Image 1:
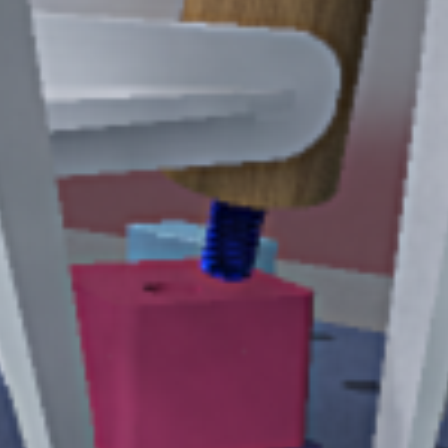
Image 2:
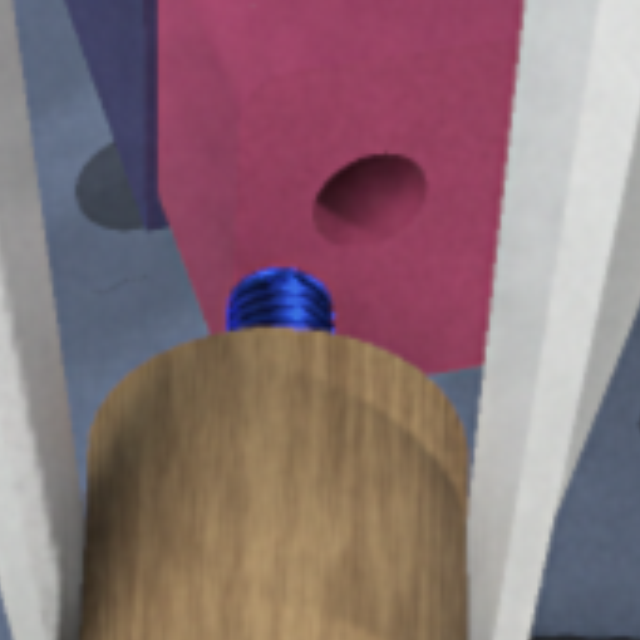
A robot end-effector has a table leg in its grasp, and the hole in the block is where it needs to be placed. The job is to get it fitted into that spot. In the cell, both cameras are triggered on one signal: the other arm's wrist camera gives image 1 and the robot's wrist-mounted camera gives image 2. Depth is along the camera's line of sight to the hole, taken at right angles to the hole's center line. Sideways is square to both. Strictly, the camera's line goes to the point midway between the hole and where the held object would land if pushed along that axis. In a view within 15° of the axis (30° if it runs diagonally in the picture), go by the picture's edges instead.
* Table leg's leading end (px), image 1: [226, 270]
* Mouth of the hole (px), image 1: [172, 288]
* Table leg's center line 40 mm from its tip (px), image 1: [269, 45]
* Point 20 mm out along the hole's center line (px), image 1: [175, 178]
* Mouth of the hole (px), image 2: [369, 201]
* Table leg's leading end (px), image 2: [280, 303]
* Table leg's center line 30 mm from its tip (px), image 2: [274, 567]
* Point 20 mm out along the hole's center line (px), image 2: [443, 355]
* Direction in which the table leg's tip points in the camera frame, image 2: [0.05, -0.78, 0.62]
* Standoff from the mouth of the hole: 5 mm
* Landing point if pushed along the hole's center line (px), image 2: [265, 269]
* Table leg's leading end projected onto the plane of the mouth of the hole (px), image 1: [225, 296]
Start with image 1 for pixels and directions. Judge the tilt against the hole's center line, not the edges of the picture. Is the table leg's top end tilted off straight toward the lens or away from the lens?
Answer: Toward the lens, 15.3 degrees.
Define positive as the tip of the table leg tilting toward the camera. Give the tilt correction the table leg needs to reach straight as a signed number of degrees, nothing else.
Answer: 15.3
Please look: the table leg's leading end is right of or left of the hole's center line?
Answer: Right
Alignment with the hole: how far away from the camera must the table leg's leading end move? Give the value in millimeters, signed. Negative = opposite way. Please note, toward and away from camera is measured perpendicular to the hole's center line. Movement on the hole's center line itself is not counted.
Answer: 6
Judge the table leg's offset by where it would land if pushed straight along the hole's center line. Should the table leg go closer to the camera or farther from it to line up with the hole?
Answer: Farther
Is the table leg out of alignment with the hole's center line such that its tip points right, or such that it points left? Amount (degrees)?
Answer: Left, 7.7°
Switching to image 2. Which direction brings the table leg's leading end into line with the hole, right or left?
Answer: Right
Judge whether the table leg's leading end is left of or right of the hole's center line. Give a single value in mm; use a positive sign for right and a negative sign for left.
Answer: -11
